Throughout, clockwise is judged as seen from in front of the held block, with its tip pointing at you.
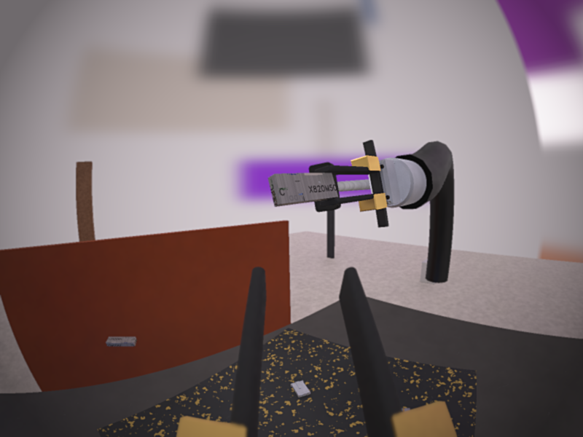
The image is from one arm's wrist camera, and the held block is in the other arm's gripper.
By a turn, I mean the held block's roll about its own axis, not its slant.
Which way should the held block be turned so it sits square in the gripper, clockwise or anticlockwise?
Clockwise
